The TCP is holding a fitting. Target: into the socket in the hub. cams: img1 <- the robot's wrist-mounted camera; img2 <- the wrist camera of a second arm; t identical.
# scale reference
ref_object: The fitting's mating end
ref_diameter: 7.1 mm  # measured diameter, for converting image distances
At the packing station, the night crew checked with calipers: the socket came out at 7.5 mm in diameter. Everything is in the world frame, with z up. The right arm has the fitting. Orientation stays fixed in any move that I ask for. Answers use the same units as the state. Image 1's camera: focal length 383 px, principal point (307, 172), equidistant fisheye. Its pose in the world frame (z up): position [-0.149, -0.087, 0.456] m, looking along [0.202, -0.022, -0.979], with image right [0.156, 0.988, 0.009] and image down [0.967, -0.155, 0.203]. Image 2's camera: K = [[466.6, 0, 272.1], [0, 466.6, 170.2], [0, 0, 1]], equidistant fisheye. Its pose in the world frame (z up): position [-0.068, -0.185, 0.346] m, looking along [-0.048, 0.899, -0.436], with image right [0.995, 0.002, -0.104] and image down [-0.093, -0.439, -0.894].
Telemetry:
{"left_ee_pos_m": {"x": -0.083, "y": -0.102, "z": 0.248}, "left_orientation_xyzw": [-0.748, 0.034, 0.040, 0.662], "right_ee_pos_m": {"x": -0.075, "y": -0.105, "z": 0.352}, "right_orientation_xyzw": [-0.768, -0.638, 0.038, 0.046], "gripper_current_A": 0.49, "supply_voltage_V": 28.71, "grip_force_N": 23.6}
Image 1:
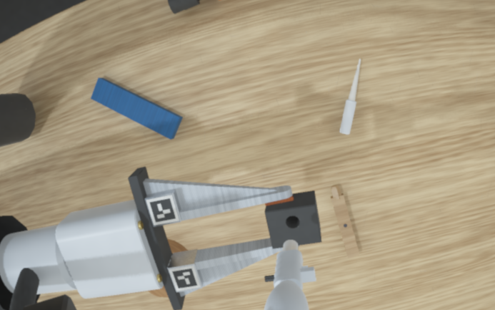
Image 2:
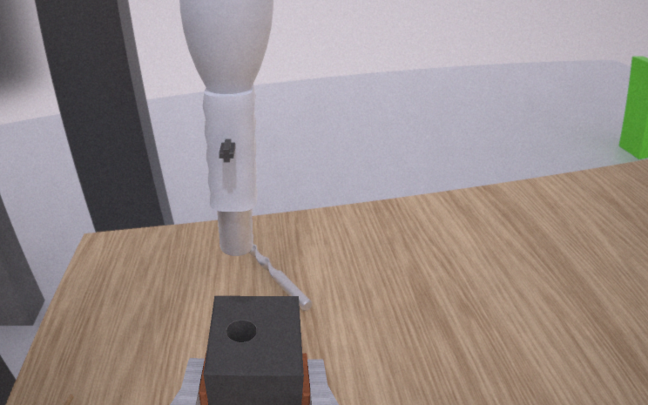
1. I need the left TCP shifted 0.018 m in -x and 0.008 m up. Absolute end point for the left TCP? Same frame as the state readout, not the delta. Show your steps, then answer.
Now at {"x": -0.083, "y": -0.102, "z": 0.248}
Move by {"x": -0.018, "y": 0.000, "z": 0.008}
x: -0.083 - 0.018 = -0.101
y: -0.102 + 0.000 = -0.102
z: 0.248 + 0.008 = 0.256
Answer: {"x": -0.101, "y": -0.102, "z": 0.256}
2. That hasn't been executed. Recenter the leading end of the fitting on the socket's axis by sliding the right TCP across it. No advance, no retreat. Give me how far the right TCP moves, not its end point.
{"x": 0.000, "y": 0.000, "z": 0.000}
